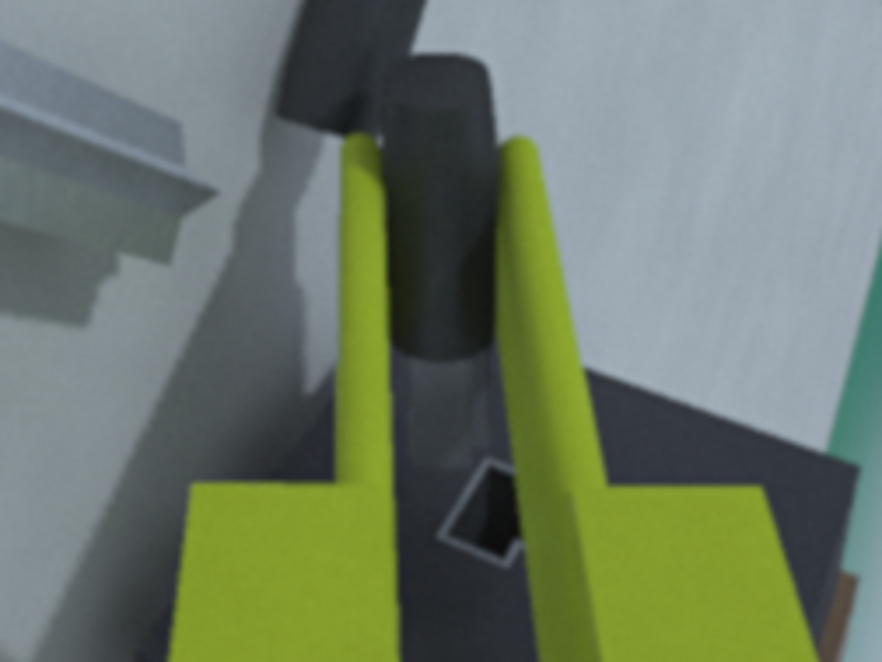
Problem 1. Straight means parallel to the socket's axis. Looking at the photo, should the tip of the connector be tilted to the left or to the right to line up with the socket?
To the left.

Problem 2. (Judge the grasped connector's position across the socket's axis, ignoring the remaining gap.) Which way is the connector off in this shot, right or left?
It's off to the left.

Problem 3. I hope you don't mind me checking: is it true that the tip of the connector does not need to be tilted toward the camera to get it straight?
Yes

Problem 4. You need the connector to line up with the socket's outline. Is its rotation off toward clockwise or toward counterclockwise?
It's off toward counterclockwise.

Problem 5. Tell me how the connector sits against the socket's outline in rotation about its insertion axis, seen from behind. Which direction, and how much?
Counterclockwise, 29 degrees

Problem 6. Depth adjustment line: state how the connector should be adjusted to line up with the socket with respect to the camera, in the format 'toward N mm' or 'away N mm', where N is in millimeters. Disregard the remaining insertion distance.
toward 2.3 mm
